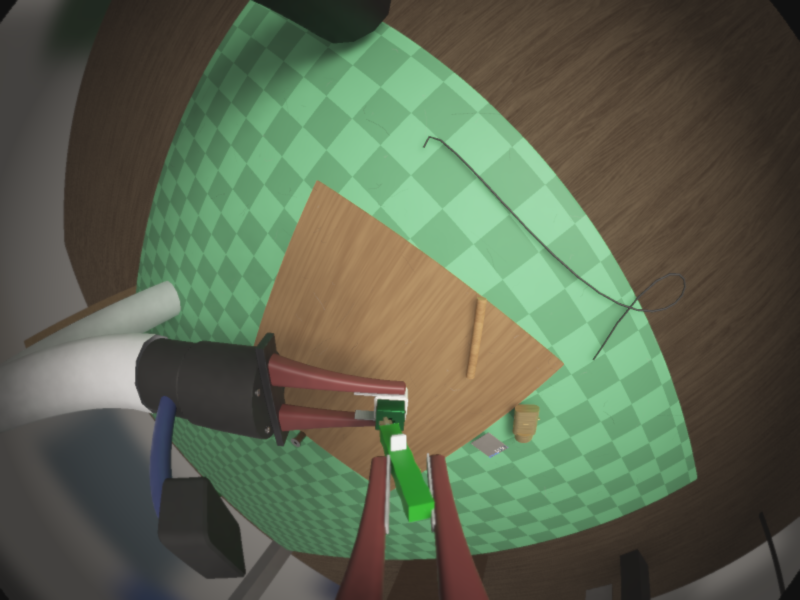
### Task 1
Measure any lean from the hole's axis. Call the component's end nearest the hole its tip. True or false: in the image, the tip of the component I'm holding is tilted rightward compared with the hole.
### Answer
False

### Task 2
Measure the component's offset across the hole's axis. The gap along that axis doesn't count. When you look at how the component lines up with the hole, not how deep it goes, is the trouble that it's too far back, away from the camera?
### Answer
No

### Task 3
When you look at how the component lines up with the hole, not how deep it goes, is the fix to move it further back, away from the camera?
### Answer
Yes

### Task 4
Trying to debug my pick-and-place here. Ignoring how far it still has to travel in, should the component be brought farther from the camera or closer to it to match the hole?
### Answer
Farther

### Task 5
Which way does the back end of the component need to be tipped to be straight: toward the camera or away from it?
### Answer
The back end needs to be tipped away from the camera.

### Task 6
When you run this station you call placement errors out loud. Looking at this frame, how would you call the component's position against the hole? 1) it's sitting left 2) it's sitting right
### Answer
1

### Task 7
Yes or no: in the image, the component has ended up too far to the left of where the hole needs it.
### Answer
Yes
